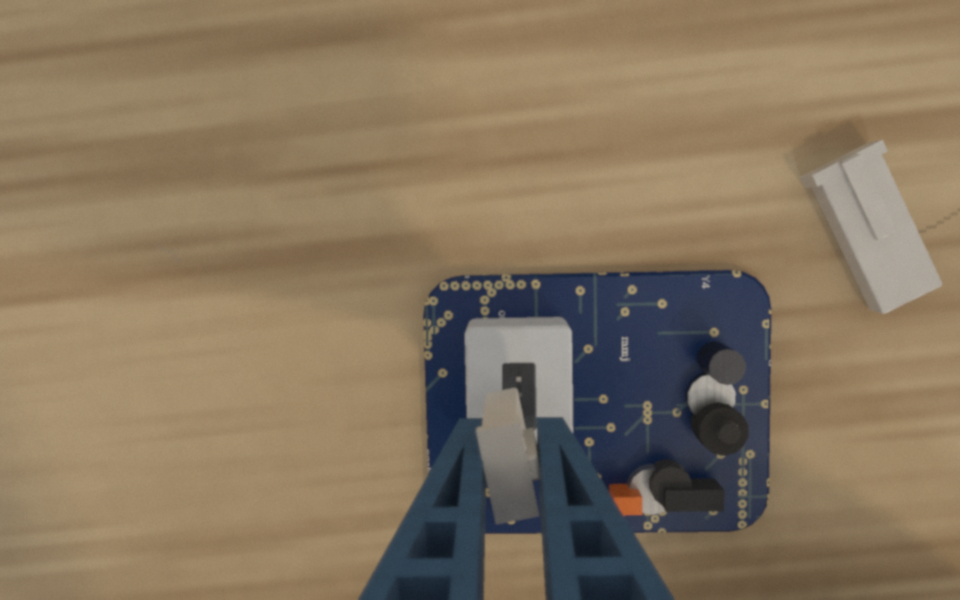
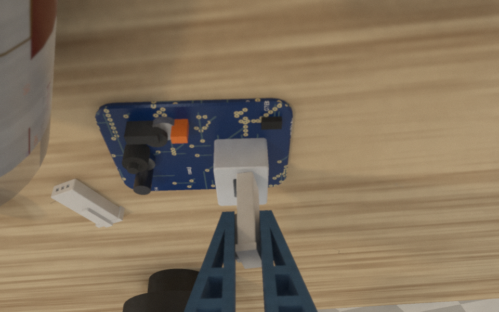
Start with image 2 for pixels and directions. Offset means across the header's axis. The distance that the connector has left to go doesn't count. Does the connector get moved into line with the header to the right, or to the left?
left
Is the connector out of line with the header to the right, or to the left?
right
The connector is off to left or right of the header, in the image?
Right
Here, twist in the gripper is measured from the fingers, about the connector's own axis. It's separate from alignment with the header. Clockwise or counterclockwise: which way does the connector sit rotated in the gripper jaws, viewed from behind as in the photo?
Counterclockwise
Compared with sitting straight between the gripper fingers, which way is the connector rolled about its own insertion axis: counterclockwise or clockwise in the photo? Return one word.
counterclockwise
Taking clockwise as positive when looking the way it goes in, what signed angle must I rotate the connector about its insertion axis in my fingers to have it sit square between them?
10°
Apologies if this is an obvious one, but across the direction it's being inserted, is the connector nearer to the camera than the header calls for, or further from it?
nearer
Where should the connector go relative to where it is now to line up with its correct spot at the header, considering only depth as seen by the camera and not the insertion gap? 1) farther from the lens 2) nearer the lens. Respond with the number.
1
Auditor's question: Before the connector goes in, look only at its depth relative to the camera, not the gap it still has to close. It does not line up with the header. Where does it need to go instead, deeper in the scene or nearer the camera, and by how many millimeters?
Deeper in the scene, 4.0 mm
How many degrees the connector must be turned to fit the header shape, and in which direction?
10° clockwise
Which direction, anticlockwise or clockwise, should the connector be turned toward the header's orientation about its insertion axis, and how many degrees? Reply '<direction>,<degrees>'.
clockwise,10
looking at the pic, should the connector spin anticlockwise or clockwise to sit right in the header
clockwise
